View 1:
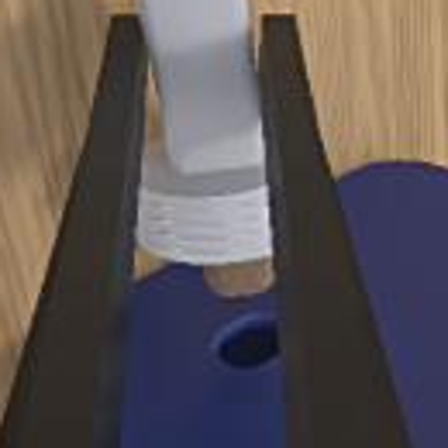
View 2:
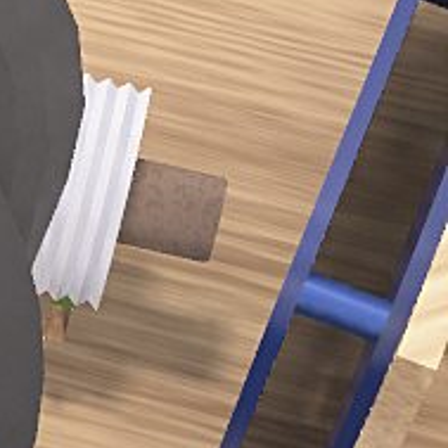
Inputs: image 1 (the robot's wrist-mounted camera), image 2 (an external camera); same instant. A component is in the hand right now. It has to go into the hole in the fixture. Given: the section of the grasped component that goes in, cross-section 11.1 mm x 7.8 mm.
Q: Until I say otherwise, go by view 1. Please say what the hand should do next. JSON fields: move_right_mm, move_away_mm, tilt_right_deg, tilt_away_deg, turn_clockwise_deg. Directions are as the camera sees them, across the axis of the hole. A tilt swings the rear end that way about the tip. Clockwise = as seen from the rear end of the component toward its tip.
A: {"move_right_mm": 1.5, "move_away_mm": -2.1, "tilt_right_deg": 7, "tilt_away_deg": 7, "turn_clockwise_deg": -38}
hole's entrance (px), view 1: [252, 340]
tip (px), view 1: [242, 276]
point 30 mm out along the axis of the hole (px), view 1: [251, 178]
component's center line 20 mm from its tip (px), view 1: [223, 177]
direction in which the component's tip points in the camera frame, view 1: [0.15, 0.86, 0.49]
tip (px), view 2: [217, 220]
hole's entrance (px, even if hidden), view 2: [302, 242]
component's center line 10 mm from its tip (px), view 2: [138, 202]
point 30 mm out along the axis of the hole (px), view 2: [73, 156]
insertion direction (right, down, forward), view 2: [0.90, 0.36, -0.23]
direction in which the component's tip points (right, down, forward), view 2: [0.96, 0.23, -0.15]
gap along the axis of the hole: 10.6 mm
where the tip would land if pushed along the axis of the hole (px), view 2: [299, 251]
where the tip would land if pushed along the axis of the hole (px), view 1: [242, 330]
